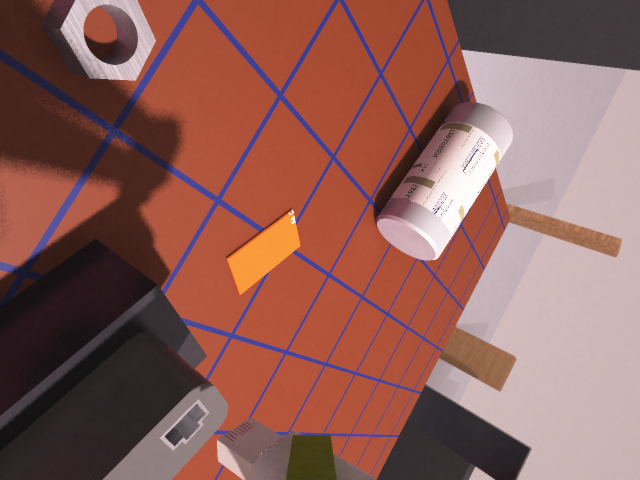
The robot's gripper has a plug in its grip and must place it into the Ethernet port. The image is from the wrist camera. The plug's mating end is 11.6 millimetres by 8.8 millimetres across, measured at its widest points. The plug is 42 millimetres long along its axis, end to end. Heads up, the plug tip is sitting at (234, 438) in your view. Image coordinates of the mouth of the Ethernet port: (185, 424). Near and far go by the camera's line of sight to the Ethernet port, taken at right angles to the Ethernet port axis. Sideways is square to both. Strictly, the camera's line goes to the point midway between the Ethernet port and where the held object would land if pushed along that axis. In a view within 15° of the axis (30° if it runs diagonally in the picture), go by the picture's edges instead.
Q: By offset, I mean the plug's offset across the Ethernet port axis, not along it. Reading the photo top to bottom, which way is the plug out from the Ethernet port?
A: Toward the top
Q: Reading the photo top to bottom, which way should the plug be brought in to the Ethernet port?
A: Toward the bottom
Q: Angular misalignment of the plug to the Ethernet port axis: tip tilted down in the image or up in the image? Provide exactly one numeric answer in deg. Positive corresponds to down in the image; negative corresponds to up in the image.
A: +6
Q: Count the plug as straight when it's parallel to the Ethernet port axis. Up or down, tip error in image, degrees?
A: Down 6°
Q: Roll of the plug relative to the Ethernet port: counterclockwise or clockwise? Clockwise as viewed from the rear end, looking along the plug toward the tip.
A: Clockwise
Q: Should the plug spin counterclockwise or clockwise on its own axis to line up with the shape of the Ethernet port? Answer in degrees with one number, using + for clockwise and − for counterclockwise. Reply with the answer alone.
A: -30
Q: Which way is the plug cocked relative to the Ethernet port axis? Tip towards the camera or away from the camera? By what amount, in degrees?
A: 8° away
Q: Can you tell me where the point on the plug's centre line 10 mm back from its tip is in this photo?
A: (260, 455)
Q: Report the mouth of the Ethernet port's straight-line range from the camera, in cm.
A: 14.8 cm
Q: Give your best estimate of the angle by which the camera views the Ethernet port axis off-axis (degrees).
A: 55
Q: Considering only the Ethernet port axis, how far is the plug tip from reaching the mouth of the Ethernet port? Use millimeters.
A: 18.5 mm
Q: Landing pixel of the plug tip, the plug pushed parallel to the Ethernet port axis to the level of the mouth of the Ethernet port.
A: (193, 400)
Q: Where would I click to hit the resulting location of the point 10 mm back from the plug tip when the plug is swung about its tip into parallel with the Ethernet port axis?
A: (259, 461)
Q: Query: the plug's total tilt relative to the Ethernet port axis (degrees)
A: 10
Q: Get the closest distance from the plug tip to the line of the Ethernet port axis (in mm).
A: 8.2
